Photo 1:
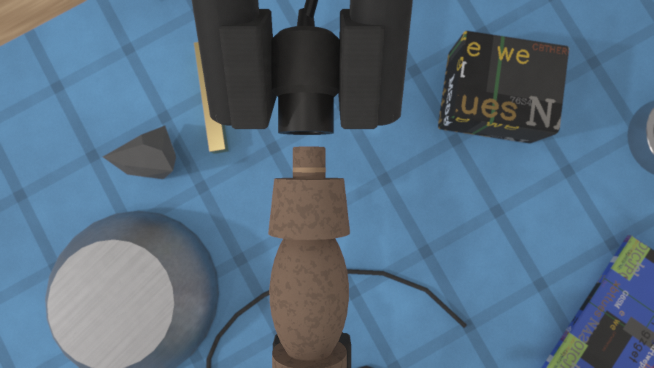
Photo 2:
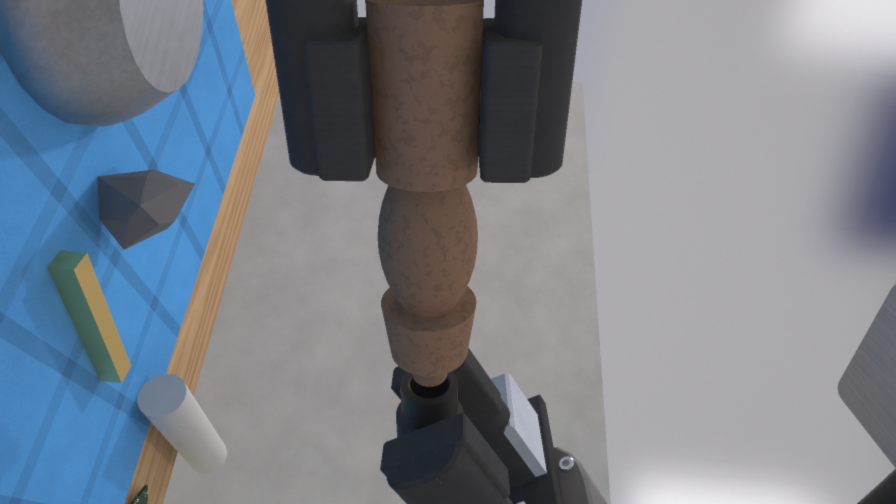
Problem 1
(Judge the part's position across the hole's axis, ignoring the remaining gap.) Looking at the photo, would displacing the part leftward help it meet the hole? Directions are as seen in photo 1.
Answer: Yes
